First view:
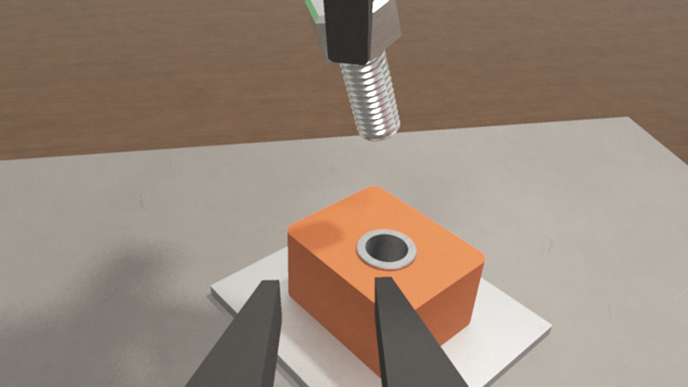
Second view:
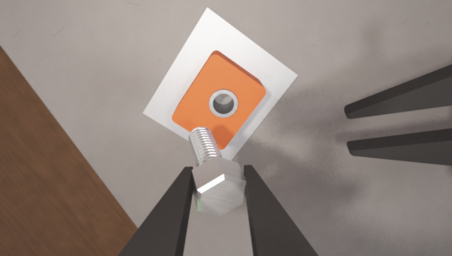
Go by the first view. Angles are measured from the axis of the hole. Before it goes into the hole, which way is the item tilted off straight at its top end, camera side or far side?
Camera side
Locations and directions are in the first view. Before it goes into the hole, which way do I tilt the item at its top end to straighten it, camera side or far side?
Far side
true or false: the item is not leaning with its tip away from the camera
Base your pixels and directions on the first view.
false
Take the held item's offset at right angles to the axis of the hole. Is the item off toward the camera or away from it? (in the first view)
away
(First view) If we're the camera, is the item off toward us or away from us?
away from us
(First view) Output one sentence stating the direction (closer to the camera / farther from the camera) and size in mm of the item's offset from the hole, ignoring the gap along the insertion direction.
The item is 16.6 mm farther from the camera.
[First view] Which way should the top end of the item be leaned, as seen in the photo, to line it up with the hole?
Right
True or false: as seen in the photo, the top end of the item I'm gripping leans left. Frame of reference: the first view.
True
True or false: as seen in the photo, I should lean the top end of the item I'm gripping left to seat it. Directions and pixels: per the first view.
False
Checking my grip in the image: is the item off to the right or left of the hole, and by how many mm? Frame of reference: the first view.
Left, 7.2 mm
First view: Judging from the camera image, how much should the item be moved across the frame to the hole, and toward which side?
7.2 mm toward the right
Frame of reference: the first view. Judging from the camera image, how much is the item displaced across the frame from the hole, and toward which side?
7.2 mm toward the left
